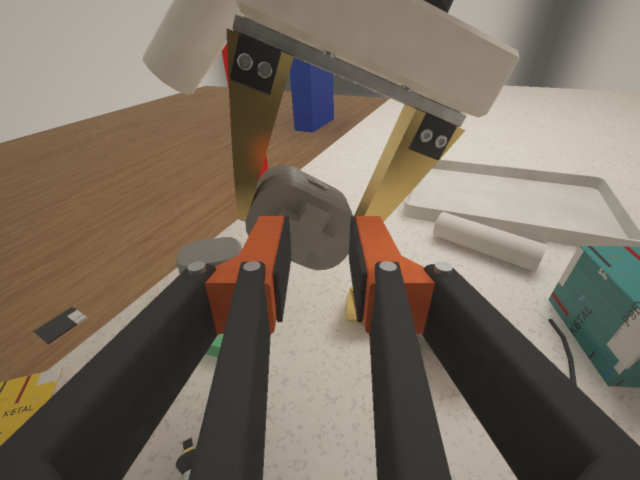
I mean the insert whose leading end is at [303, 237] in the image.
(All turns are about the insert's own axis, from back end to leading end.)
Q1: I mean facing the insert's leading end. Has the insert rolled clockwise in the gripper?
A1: yes
